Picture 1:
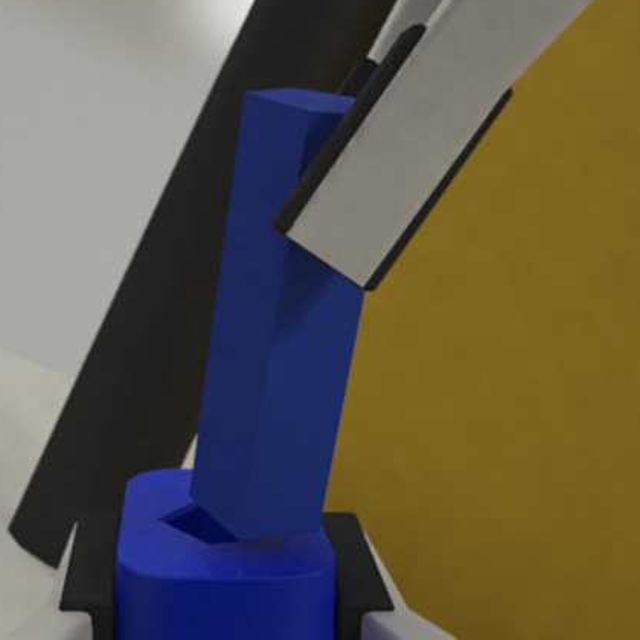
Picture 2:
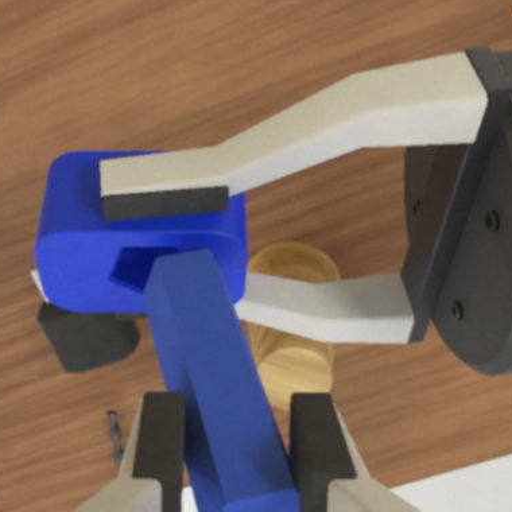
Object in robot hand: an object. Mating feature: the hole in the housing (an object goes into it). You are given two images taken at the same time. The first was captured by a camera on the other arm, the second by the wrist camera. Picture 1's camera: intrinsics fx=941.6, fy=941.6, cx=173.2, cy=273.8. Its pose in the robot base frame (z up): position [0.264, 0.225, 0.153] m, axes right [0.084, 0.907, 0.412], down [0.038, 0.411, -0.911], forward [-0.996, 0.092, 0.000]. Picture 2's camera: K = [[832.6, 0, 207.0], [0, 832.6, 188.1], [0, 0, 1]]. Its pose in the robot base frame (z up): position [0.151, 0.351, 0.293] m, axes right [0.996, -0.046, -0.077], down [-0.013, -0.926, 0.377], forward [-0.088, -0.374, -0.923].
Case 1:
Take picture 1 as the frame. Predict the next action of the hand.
Tilt the object's tail end 8° to the left and 13° away from the viewer, pivoting on its tip. Move the object 4 mm to the left and 7 mm away from the viewer. Then slide it straight in.
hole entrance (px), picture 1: (229, 518)
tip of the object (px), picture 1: (257, 503)
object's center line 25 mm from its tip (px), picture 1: (283, 347)
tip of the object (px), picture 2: (183, 279)
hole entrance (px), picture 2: (151, 271)
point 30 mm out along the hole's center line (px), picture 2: (145, 386)
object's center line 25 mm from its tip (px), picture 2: (210, 366)
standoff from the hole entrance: 5 mm
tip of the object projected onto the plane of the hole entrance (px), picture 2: (184, 261)
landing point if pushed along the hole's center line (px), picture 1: (257, 536)
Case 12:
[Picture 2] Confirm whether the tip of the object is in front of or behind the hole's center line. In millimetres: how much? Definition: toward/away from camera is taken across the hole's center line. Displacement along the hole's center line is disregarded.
4 mm in front
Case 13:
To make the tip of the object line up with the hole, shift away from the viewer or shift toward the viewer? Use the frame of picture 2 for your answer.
away
